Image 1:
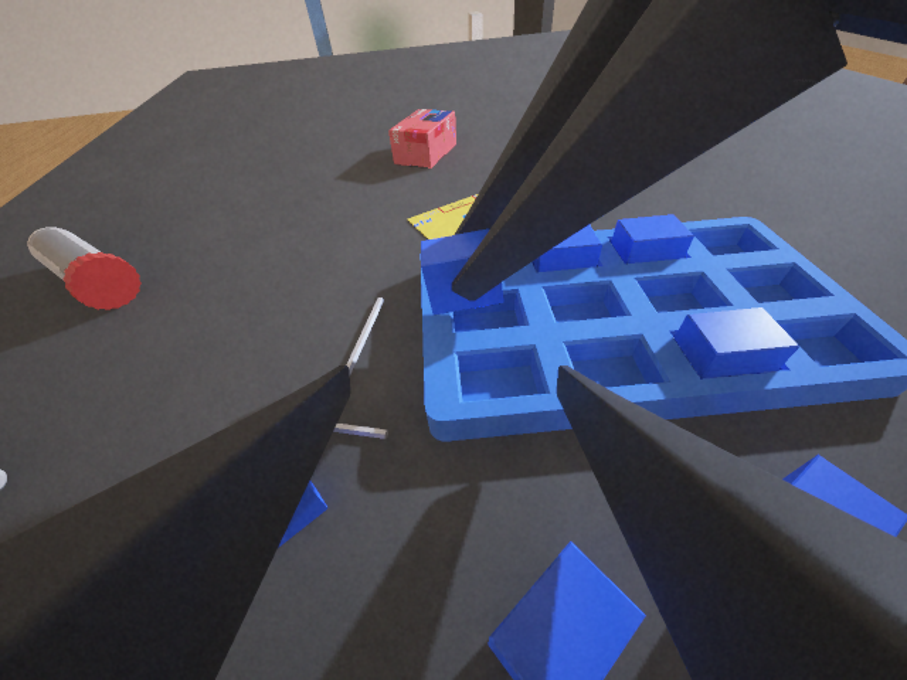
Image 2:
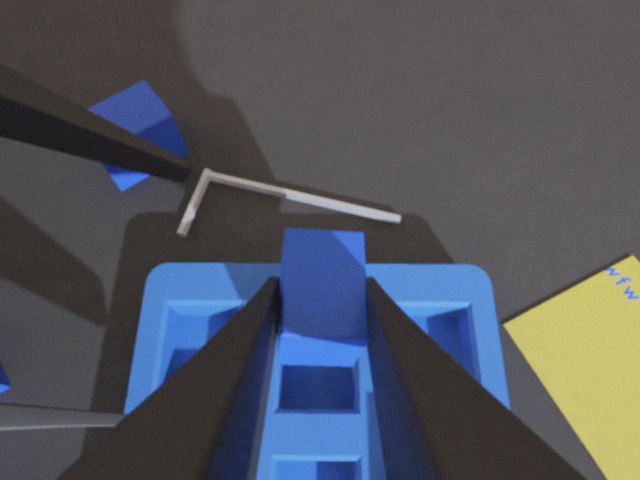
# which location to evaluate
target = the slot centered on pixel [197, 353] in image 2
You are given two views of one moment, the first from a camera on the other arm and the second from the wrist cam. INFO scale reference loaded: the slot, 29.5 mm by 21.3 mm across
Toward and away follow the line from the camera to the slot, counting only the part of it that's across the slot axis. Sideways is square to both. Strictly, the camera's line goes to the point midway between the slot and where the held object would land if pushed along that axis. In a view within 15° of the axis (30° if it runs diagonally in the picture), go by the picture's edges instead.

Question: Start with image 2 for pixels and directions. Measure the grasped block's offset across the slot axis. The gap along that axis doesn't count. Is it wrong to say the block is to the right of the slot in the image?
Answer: No
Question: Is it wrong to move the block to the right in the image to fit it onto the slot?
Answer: Yes
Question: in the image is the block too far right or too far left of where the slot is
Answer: too far right
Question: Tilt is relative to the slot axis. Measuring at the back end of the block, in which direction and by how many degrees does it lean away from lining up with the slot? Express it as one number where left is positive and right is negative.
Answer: -9°
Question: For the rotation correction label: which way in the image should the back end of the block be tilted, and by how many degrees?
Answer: Left, 9°
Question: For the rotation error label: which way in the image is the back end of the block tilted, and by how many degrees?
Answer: Right, 9°
